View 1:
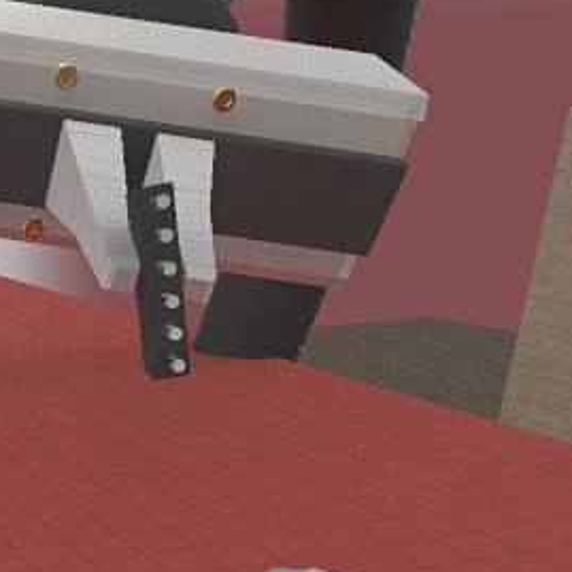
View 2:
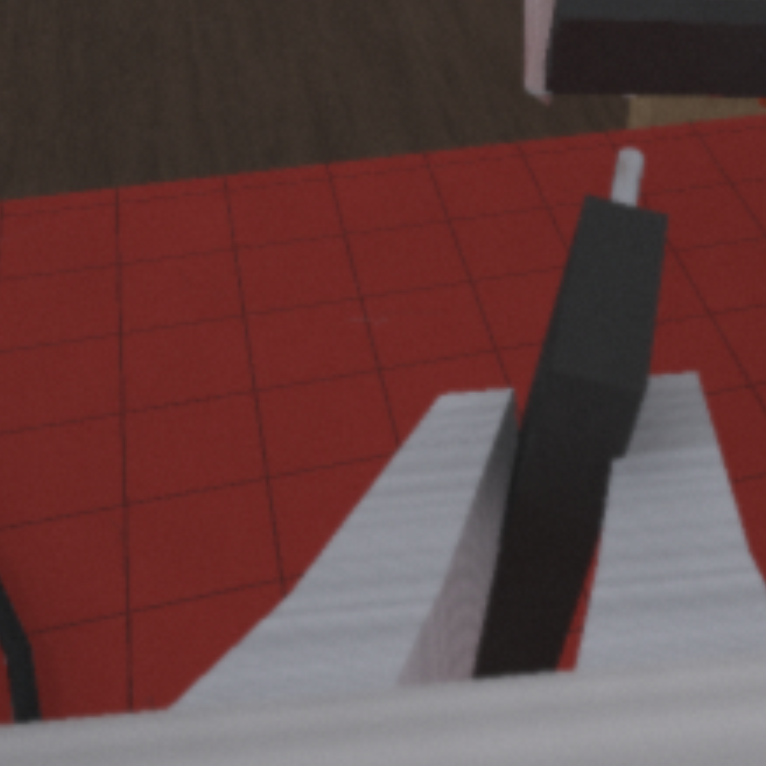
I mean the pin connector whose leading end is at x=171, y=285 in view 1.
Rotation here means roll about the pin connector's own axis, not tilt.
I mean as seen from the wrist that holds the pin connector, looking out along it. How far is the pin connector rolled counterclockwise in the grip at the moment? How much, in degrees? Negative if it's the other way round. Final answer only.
-19
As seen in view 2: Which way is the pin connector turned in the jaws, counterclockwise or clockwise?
Clockwise
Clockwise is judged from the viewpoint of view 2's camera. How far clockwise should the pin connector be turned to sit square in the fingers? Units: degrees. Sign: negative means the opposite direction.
-19
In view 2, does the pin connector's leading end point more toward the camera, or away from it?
Away
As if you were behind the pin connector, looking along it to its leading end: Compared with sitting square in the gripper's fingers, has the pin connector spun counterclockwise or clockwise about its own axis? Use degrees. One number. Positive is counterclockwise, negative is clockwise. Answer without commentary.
-19
